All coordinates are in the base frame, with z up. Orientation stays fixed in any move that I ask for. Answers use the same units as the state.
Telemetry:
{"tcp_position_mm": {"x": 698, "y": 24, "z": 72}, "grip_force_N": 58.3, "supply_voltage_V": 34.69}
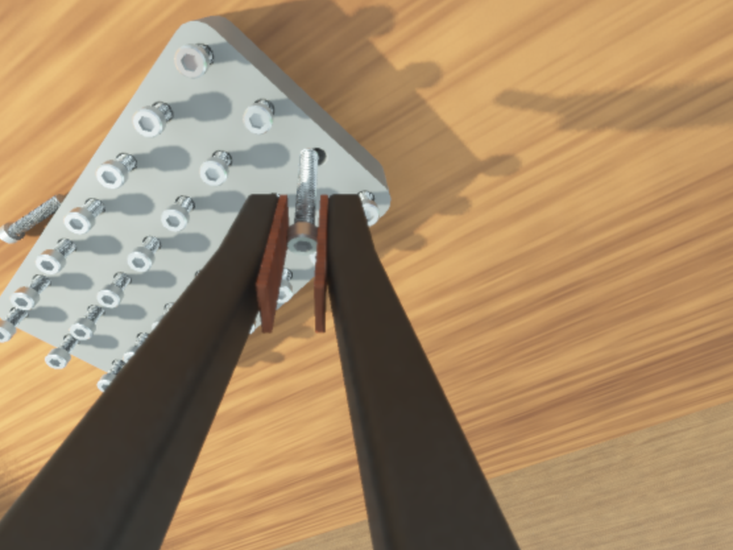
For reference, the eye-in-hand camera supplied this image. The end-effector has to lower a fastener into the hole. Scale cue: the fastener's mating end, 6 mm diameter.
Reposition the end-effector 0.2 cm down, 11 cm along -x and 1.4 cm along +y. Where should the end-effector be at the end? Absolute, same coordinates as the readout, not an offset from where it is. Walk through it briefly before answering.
Now at {"x": 698, "y": 24, "z": 72}
Move by {"x": -110, "y": 14, "z": -2}
x: 698 - 110 = 588
y: 24 + 14 = 38
z: 72 - 2 = 70
Answer: {"x": 588, "y": 38, "z": 70}
